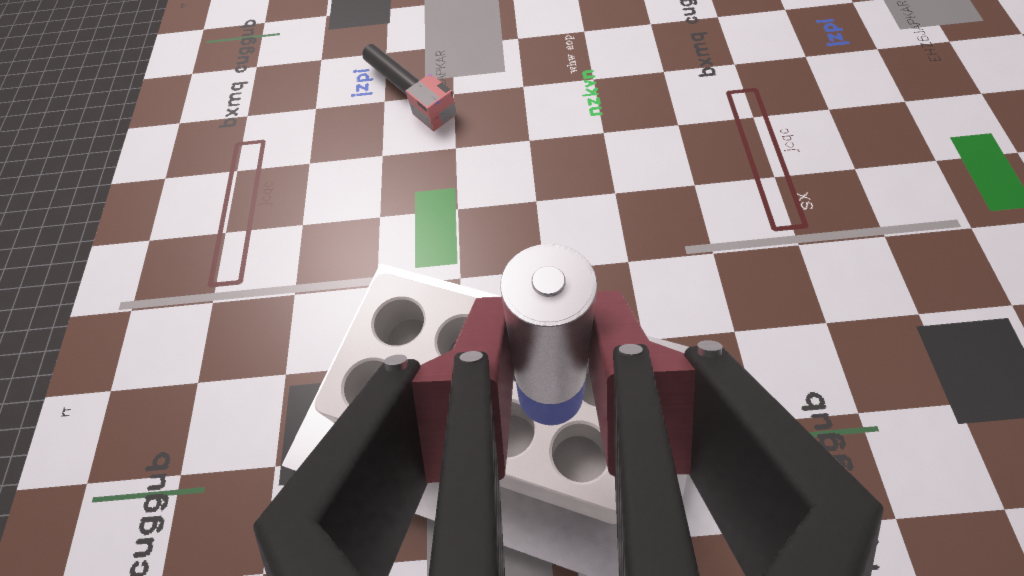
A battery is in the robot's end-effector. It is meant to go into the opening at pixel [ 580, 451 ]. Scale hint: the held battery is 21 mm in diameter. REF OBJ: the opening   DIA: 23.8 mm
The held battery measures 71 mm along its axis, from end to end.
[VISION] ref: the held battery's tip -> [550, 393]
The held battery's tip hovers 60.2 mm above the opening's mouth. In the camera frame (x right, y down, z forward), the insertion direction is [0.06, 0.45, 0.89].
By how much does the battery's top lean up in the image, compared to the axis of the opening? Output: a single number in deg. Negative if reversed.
3
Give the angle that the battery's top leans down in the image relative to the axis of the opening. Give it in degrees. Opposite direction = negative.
-3
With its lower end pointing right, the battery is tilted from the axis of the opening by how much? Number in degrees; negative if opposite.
0
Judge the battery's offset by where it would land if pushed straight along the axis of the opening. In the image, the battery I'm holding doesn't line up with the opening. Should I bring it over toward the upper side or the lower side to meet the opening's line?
lower
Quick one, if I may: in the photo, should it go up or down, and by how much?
Down, 7.1 mm
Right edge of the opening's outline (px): [609, 451]
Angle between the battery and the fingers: 50°
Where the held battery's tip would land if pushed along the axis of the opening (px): [552, 434]
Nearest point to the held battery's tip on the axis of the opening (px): [587, 414]
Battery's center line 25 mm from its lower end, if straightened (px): [549, 368]
